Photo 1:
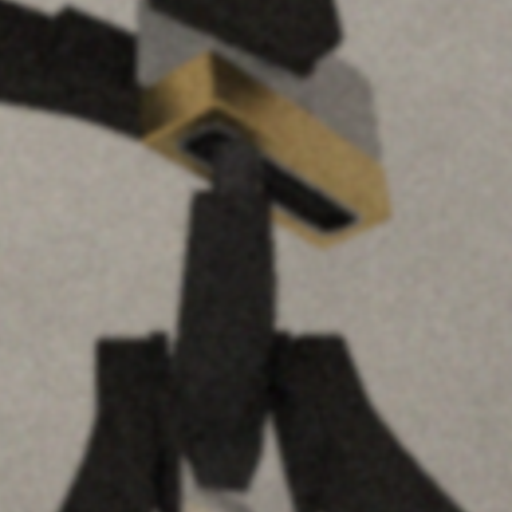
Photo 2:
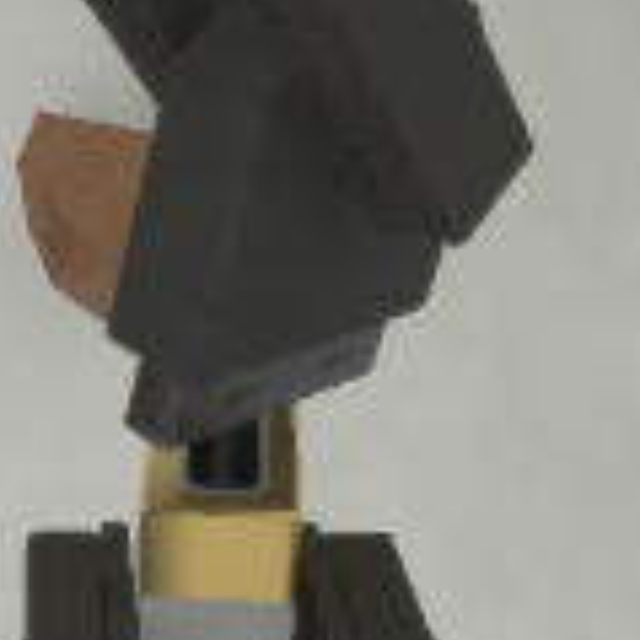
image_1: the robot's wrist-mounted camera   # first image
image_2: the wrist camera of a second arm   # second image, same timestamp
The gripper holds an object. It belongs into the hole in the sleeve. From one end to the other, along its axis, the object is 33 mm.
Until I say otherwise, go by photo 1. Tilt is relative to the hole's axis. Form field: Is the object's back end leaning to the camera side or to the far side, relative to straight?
The back end leans 7° to the far side.
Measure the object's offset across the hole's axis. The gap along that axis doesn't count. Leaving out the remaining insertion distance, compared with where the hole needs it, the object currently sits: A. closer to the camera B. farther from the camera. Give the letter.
A
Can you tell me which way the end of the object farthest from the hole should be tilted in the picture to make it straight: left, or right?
Right
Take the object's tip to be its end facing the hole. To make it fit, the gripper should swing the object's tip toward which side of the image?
Left
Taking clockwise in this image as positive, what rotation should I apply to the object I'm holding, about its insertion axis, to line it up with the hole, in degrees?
-37°
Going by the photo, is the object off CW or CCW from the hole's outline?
It's off 37° CW.
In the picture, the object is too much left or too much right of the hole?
Too much left
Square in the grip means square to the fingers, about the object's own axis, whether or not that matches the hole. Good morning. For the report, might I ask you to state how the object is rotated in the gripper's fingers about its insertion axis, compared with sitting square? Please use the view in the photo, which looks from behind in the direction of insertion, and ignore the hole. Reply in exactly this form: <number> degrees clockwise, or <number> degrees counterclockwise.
9 degrees counterclockwise
